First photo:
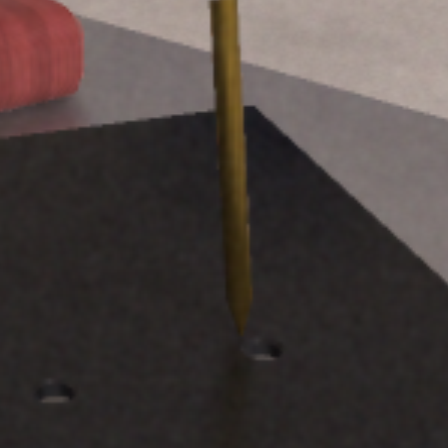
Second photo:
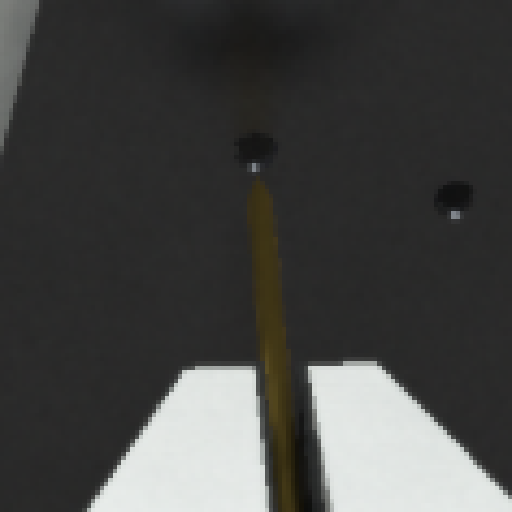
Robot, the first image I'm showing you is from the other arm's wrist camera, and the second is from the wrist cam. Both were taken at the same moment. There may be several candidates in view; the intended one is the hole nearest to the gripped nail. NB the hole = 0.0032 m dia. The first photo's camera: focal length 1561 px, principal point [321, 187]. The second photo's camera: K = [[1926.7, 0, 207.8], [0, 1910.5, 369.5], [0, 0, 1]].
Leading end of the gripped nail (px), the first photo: [241, 335]
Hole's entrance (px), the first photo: [262, 348]
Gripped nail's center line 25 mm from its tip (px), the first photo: [226, 66]
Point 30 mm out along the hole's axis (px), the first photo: [276, 27]
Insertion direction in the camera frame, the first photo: [-0.05, 0.90, 0.42]
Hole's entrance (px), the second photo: [255, 151]
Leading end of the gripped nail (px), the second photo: [257, 178]
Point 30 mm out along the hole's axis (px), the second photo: [270, 332]
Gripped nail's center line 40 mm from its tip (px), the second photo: [285, 484]
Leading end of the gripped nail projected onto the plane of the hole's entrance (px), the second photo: [257, 177]
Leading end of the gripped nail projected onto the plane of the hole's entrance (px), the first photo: [241, 336]
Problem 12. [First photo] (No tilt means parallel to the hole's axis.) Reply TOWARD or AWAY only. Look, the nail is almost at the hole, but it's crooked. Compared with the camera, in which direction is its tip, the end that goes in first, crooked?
TOWARD
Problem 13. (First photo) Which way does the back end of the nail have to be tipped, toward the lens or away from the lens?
Toward the lens
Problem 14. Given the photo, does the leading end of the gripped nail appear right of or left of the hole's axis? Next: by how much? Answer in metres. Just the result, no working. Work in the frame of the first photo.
Left, 0.0020 m
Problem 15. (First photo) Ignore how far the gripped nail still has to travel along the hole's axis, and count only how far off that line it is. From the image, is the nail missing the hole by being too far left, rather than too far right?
Yes
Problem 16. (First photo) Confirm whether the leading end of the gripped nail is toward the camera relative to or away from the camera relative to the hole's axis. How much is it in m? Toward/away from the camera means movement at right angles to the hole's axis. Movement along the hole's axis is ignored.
Away, 0.0019 m
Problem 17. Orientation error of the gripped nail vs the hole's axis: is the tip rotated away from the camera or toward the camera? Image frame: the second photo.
Toward
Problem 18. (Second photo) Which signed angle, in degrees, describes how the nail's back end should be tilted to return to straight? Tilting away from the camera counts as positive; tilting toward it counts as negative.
-6°
